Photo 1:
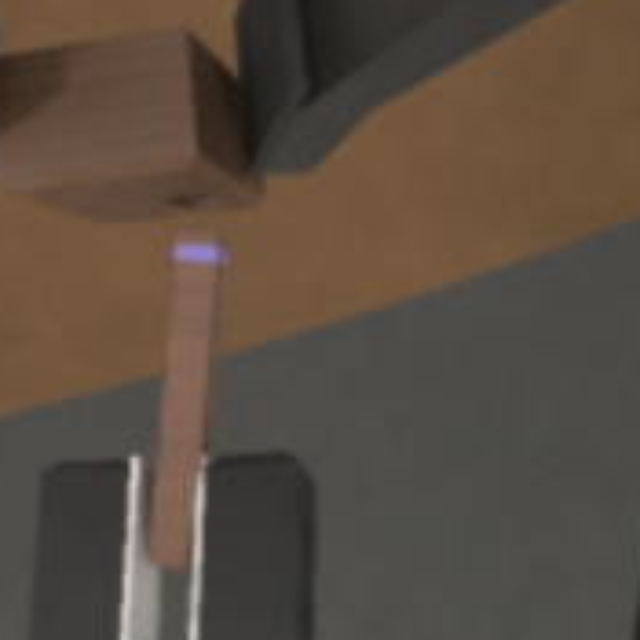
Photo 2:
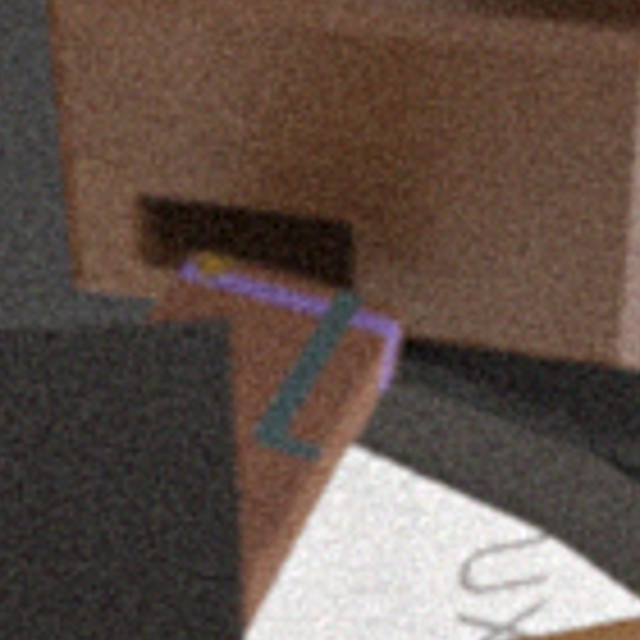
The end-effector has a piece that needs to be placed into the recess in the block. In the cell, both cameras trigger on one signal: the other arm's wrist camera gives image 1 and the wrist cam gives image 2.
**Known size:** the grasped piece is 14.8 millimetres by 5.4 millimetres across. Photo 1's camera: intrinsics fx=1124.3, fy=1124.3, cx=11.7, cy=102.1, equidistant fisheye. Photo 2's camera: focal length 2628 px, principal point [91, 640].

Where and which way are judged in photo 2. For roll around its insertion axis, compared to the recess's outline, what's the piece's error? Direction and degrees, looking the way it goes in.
Clockwise 8°
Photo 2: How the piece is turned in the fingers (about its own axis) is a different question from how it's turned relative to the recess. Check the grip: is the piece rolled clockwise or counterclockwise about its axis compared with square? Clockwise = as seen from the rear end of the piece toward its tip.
Clockwise
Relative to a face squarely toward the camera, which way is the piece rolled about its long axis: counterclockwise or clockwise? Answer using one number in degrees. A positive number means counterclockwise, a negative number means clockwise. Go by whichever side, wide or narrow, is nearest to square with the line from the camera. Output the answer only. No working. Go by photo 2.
19
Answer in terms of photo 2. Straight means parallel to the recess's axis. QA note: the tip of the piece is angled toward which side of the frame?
Right
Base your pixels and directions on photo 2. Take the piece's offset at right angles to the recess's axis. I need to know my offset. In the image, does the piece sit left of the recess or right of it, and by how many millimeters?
Right of it, 5.1 mm
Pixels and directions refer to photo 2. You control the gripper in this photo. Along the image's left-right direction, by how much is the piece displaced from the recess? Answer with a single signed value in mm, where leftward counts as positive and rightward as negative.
-5.1 mm
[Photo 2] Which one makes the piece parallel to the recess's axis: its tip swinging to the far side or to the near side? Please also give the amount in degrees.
Near side, 8°
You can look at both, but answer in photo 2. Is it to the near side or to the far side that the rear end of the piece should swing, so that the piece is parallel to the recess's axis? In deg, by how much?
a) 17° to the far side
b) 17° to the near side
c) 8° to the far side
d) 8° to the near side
c
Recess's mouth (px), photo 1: [198, 202]
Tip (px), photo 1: [203, 231]
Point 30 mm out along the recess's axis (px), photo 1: [213, 429]
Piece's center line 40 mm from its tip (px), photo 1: [176, 542]
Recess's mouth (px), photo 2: [242, 244]
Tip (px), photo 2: [293, 311]
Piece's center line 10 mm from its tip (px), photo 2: [248, 382]
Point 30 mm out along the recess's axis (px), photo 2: [94, 525]
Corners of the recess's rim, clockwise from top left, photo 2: [130, 191], [353, 221], [354, 297], [136, 266]
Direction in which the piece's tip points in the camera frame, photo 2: [0.34, -0.55, 0.76]
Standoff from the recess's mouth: 4.5 mm
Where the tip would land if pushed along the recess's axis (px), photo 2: [312, 272]
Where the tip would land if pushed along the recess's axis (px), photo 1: [201, 197]
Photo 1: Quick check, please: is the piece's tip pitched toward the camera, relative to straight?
Yes
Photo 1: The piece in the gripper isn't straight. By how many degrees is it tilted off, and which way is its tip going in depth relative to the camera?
2°, tip toward the camera
